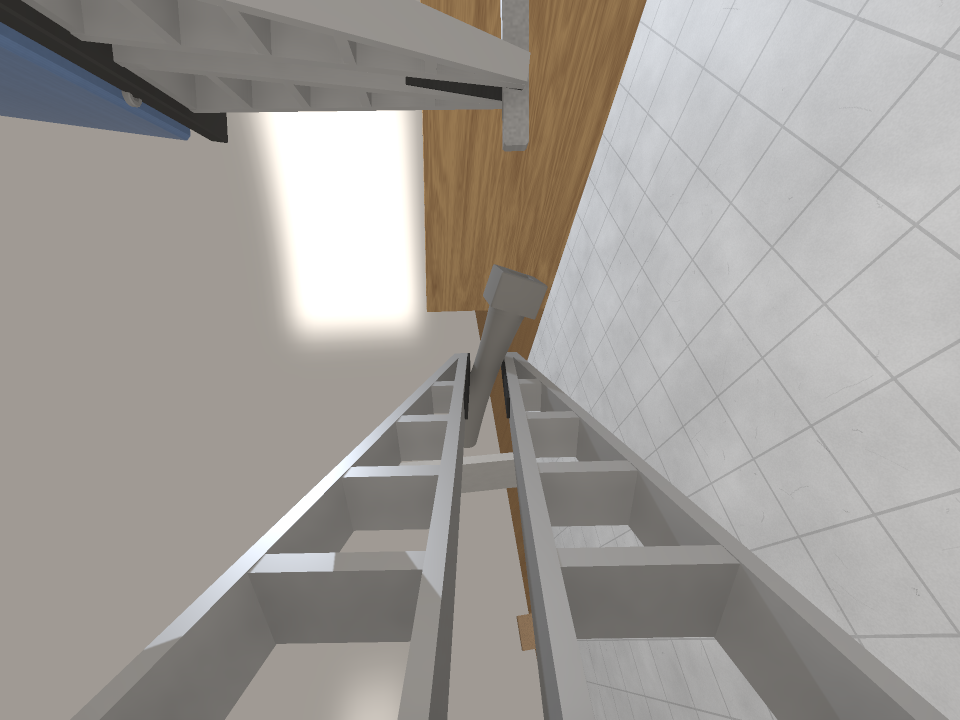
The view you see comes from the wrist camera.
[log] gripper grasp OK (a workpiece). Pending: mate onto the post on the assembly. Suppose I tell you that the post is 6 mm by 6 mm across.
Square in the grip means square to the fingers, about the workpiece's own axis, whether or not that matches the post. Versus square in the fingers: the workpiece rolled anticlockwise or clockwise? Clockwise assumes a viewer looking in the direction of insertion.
clockwise
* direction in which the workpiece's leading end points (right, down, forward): [0.32, -0.89, -0.33]
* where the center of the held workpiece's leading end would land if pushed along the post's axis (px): (519, 144)
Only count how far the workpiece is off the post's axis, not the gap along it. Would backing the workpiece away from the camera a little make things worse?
No
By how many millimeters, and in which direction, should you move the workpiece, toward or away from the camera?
2.7 mm away from the camera
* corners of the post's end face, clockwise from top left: (506, 145), (526, 144), (524, 150), (505, 151)
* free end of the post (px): (515, 148)
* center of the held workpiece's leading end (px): (519, 274)
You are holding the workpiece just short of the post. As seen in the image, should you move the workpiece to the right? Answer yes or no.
No
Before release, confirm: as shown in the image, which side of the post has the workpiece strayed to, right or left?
Right
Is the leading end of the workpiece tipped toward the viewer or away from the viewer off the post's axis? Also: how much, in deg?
toward, 5°
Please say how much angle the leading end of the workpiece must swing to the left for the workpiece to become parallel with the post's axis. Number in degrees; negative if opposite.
+21
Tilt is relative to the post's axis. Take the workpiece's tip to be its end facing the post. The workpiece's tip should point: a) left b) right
a
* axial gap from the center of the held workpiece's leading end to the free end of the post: 30.7 mm
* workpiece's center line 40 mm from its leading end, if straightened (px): (520, 417)
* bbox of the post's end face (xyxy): [505, 144, 526, 151]
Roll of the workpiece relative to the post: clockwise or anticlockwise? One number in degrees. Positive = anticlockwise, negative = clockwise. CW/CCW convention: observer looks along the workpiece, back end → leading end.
-11
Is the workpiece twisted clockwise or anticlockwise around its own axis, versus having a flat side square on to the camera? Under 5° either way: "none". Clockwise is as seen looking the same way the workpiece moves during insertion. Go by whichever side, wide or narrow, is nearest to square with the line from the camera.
clockwise
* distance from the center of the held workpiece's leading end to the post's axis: 2.9 mm
